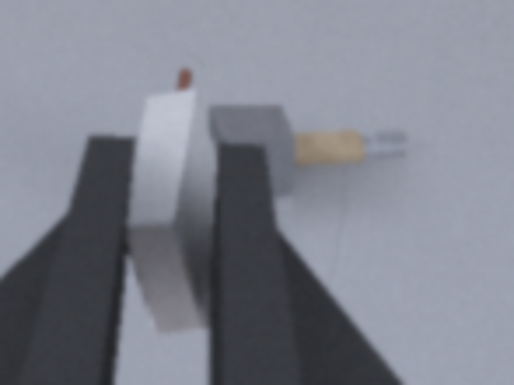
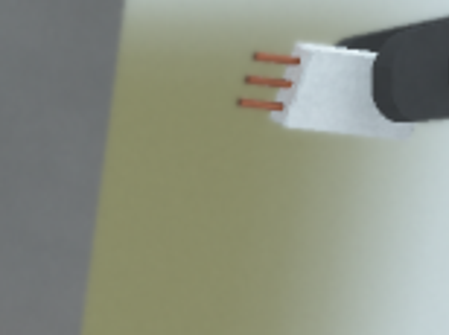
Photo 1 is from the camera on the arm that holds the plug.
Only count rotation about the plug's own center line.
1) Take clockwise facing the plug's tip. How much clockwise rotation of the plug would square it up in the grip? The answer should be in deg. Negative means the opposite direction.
-18
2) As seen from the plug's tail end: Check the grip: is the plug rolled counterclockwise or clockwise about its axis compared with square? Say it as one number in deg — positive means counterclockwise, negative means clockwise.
18
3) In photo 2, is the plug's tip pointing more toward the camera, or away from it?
Toward
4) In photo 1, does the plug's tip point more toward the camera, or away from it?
Away
